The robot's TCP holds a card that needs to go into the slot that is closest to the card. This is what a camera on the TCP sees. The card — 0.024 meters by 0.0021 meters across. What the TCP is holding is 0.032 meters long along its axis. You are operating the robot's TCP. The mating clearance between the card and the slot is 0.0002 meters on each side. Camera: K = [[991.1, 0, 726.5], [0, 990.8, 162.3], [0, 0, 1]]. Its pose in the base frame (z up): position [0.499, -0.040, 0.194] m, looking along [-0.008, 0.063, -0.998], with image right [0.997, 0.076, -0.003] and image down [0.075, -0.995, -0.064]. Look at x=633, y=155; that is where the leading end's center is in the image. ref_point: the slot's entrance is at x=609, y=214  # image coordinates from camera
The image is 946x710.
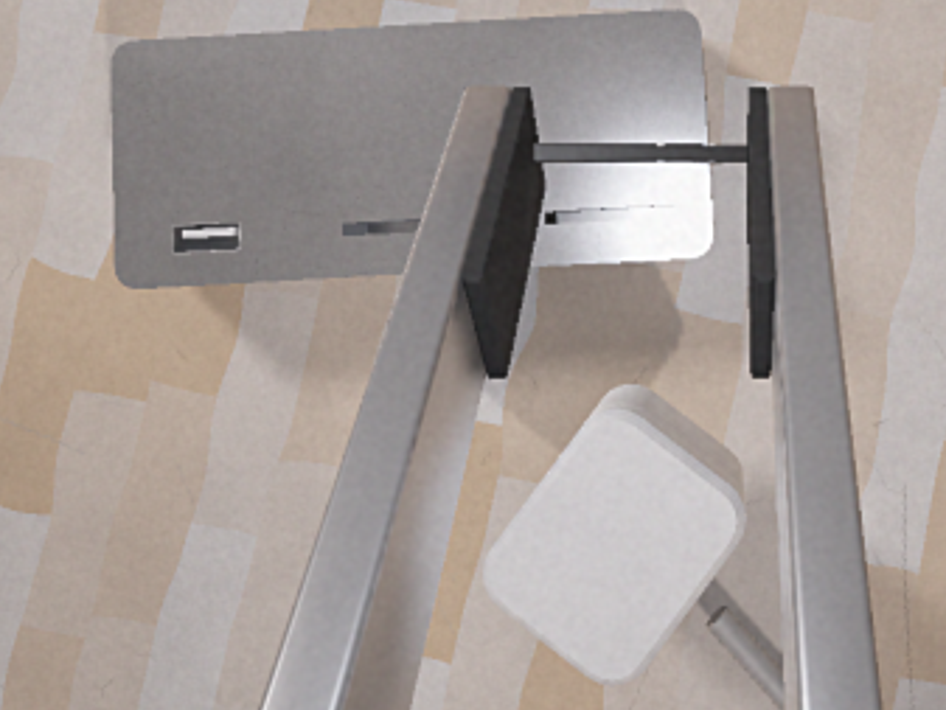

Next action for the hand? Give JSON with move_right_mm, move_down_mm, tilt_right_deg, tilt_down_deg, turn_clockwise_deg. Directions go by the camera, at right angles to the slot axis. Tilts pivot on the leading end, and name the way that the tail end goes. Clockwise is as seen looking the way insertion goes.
{"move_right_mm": -8.7, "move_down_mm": 7.8, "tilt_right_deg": -7, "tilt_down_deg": -3, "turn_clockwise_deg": -3}

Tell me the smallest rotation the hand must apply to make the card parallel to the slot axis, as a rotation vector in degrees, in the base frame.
[-3, -8, 0]

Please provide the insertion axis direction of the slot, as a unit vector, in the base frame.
[0.00, 0.00, -1.00]

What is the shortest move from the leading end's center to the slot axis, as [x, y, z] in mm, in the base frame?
[-8.1, -8.5, 0.0]

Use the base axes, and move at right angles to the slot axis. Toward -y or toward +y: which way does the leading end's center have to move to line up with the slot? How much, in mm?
8.5 mm -y

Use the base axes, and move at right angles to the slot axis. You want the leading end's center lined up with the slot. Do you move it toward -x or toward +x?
-x

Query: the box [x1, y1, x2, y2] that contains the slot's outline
[544, 204, 675, 224]

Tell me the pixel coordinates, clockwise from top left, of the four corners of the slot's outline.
x=544, y=211, x=674, y=204, x=675, y=217, x=544, y=224

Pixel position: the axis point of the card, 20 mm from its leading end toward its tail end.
x=639, y=154

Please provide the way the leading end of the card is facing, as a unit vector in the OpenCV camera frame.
[-0.13, 0.00, 0.99]

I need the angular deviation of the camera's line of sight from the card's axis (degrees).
1.9

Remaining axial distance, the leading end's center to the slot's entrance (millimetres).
Hard to tell from nearly end-on: about 31 to 50 mm. A look from the side would help.

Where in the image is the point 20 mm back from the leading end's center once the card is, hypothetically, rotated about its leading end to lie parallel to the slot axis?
x=617, y=144

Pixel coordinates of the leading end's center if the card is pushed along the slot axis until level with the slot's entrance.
x=656, y=172
